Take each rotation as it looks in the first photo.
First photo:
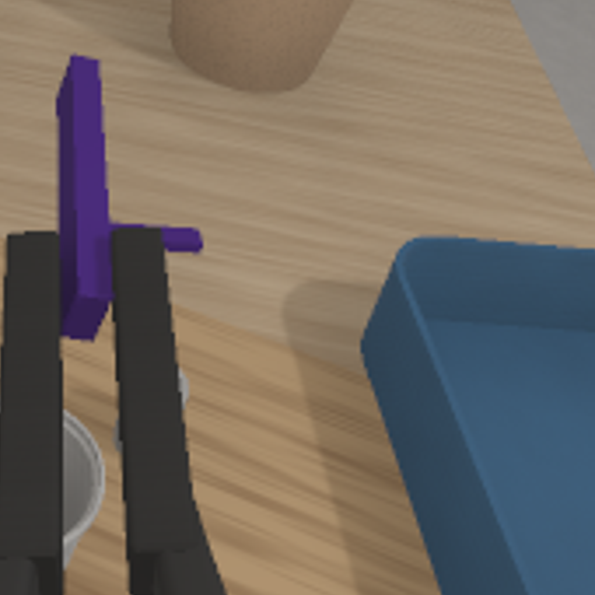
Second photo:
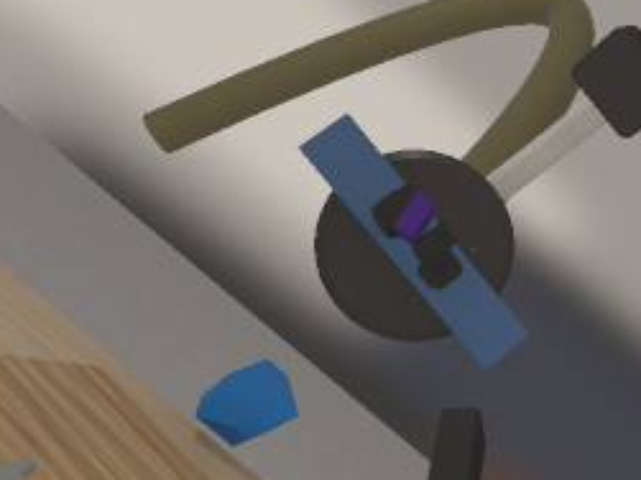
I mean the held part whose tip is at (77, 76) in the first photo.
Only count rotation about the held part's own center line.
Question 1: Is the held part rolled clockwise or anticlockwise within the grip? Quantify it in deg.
17.9 deg clockwise
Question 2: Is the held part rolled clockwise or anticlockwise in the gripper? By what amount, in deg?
17.9 deg clockwise
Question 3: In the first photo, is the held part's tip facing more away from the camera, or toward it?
away
